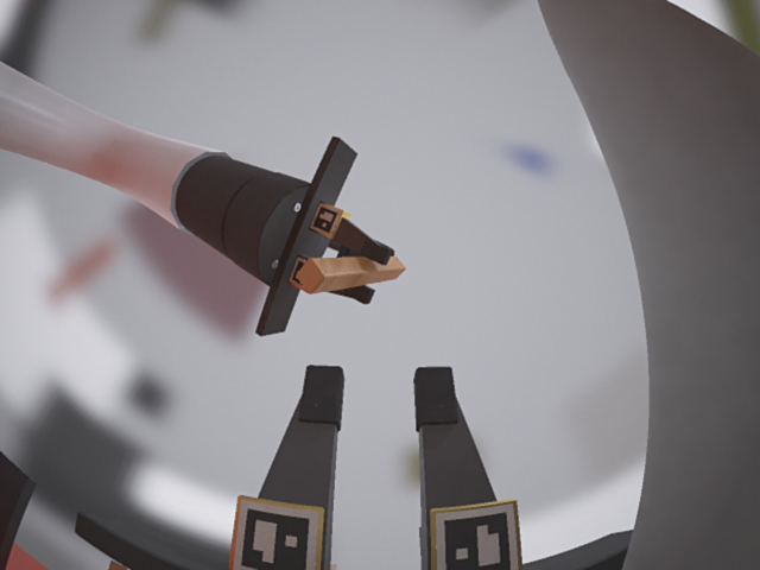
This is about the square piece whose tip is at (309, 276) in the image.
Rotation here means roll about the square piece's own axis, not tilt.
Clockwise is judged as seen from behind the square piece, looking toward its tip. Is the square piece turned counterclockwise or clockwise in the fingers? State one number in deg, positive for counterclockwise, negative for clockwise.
24

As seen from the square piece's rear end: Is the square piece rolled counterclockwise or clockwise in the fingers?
counterclockwise

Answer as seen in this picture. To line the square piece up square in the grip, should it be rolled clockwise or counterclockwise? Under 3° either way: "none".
counterclockwise
